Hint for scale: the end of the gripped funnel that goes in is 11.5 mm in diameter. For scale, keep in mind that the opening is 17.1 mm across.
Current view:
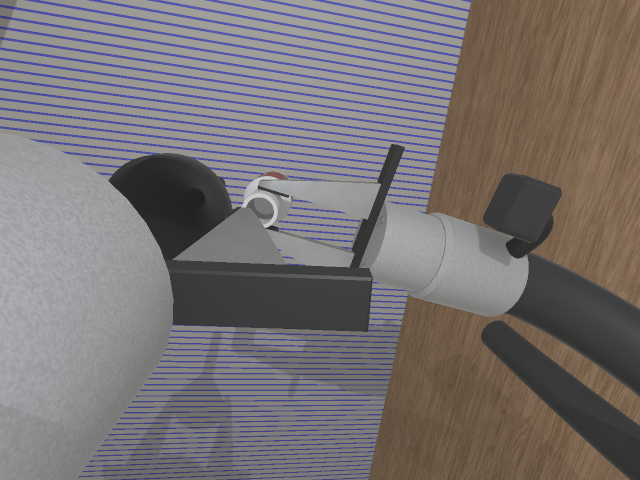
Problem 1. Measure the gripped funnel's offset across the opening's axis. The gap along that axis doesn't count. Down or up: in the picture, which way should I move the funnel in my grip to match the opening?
down
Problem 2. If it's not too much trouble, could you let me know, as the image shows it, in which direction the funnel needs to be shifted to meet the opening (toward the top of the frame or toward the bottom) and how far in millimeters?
Toward the bottom of the frame, 17 mm
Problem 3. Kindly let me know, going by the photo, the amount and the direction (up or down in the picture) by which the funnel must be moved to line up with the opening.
Down, 17 mm
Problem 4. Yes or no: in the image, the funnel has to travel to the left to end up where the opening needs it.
No
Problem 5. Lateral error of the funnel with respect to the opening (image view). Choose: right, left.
Left
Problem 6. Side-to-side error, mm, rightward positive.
-23 mm
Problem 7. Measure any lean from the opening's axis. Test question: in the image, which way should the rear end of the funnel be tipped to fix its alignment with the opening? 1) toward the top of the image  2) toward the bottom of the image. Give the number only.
1
